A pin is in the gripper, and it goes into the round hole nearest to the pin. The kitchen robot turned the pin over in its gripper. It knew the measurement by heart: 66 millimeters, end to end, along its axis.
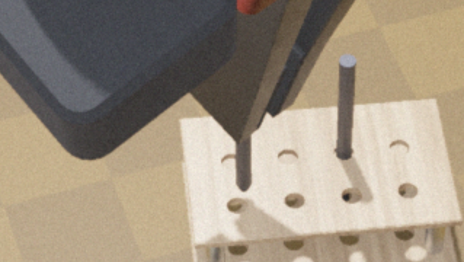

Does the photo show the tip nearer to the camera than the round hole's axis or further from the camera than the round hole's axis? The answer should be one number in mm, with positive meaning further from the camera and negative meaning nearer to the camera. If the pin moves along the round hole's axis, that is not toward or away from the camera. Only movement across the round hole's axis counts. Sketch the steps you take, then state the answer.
Tip at [243, 189], round hole at [237, 205]
Gap along the axis ≈ 3.1 mm
Pushed straight in, it lands at [244, 196]
Its miss has a component of 8.5 px further from the camera
Scale that way ≈ 3.09 px/mm
Offset = 8.5 / 3.09 = 2.8 mm
=> +2.8
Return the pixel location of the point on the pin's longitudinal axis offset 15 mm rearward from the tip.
[243, 150]
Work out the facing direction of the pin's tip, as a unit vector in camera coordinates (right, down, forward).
[-0.07, 0.61, 0.79]
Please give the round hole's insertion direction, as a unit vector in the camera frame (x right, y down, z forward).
[-0.07, 0.61, 0.79]
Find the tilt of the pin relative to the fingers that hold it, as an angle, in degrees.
18 degrees
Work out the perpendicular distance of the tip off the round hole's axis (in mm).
3.3 mm
